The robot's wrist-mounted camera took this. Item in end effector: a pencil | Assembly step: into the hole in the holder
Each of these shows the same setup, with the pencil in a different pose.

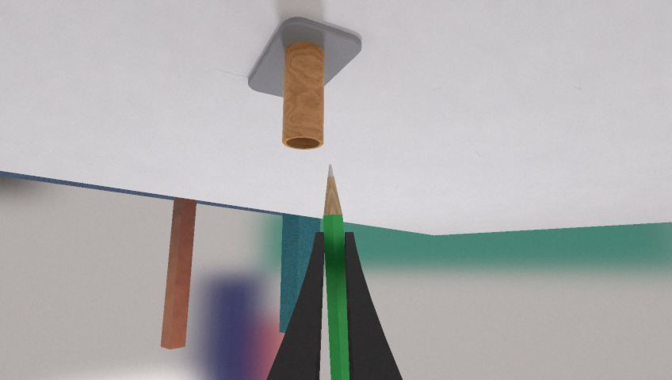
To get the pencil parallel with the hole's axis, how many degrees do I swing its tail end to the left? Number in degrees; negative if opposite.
3
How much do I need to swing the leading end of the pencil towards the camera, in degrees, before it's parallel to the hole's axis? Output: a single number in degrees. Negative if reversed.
0
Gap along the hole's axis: 9.1 mm

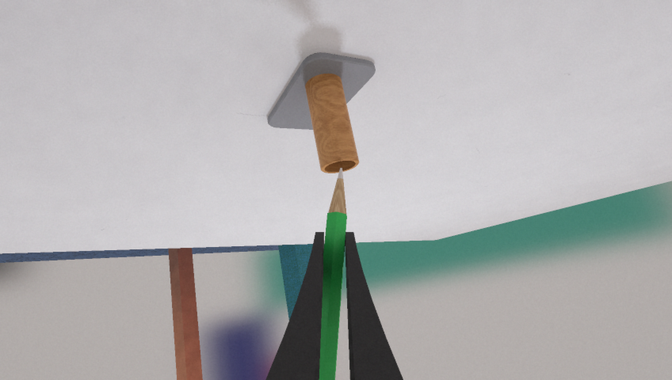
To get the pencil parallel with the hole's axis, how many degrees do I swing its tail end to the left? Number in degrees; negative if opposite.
-15
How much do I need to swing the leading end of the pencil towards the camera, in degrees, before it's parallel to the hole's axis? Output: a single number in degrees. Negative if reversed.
9
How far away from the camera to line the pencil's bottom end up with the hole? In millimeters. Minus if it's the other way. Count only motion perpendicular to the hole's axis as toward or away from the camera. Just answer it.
4.0
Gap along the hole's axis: 2.2 mm

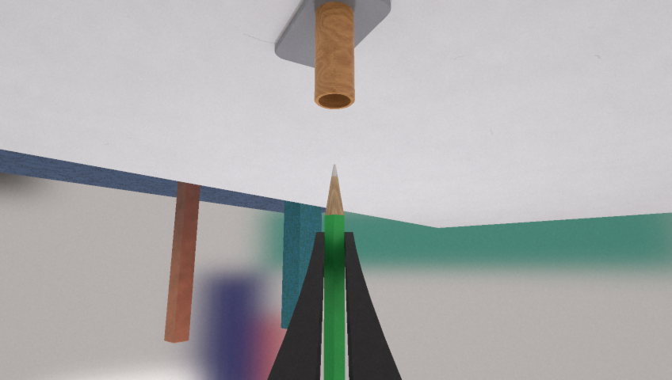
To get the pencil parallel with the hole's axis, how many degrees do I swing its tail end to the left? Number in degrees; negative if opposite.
0
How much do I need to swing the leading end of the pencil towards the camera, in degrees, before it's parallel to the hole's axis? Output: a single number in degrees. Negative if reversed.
0
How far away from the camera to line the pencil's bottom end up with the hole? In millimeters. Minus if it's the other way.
0.0
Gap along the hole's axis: 28.0 mm

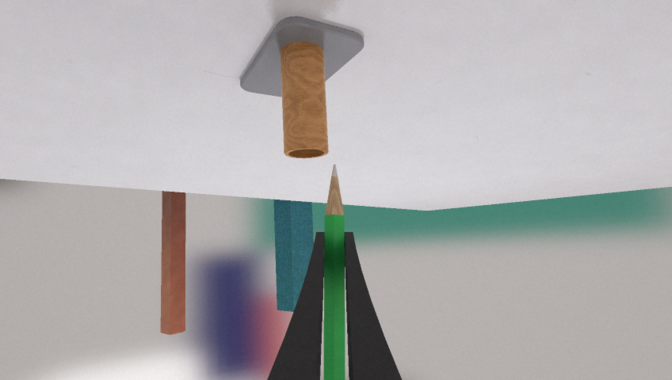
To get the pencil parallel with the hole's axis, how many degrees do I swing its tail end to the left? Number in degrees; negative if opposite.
-3
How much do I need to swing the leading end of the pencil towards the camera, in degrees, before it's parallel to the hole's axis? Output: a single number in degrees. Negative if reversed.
4
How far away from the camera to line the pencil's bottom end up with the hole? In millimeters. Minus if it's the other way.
-8.6
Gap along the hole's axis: 2.9 mm
